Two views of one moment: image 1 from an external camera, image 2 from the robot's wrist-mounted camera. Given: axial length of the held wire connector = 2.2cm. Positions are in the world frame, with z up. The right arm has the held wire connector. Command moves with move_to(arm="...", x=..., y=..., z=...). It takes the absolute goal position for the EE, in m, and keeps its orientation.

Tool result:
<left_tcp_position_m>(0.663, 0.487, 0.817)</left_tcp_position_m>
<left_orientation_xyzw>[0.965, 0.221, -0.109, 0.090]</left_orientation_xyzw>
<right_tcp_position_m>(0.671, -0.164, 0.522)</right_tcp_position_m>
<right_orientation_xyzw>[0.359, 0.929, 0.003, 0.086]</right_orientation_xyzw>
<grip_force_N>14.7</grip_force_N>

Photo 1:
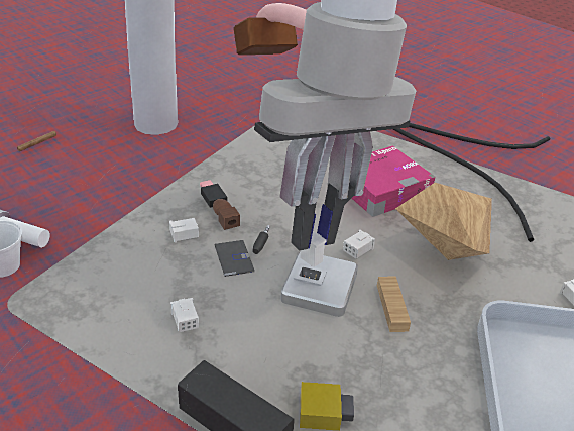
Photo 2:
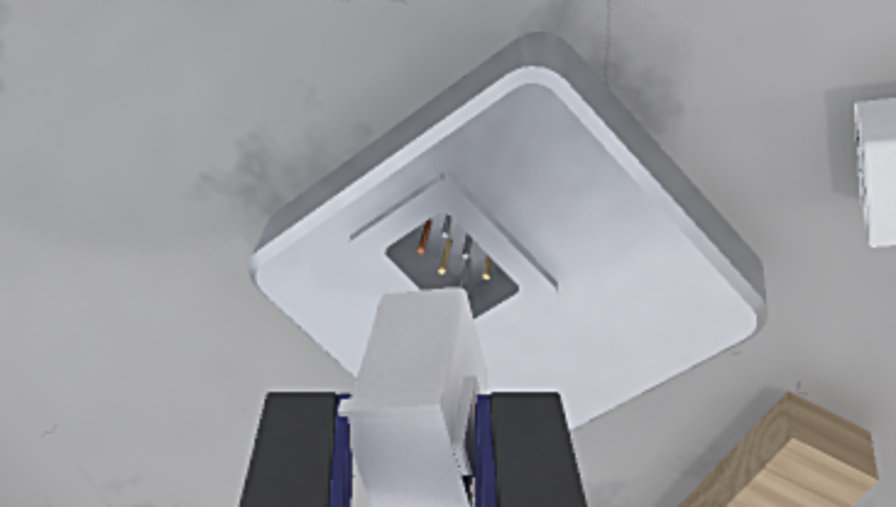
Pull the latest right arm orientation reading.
[0.359, 0.929, 0.003, 0.086]
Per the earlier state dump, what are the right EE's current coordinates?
(0.671, -0.164, 0.522)
